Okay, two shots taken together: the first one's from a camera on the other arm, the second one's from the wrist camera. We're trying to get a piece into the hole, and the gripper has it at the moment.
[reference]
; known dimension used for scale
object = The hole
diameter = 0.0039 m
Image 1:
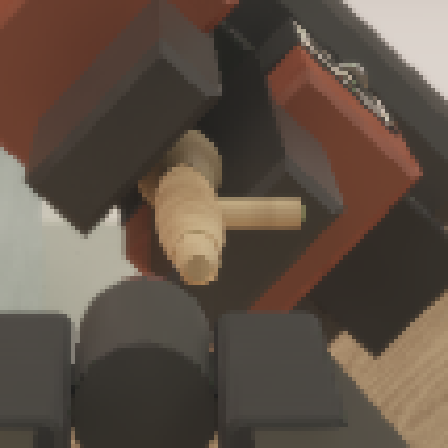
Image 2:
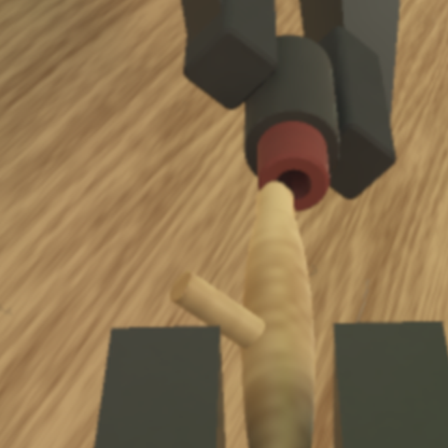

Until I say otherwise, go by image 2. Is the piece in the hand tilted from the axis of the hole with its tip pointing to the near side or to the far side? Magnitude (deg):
Near side, 2 degrees
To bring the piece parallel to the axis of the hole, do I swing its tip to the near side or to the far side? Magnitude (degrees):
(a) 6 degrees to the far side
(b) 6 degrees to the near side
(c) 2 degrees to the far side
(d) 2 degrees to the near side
c
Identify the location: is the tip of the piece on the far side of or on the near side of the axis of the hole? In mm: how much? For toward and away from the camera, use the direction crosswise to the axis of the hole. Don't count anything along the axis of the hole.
Near side, 5 mm
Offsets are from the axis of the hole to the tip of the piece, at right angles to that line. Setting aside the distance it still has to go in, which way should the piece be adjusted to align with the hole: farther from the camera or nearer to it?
Farther
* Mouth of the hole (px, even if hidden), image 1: (144, 317)
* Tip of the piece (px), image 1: (199, 268)
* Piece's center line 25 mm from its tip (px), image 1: (186, 207)
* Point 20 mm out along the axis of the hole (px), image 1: (144, 254)
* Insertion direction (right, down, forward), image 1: [0.00, 0.26, -0.96]
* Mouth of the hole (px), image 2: (293, 184)
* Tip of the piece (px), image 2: (274, 191)
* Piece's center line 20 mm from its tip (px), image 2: (277, 333)
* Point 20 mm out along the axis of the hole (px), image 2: (299, 308)
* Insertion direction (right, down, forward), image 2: [0.00, -0.43, 0.90]
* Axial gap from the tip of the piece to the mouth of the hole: 8 mm
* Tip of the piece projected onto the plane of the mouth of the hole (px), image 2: (273, 147)
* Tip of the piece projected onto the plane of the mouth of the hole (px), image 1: (201, 293)
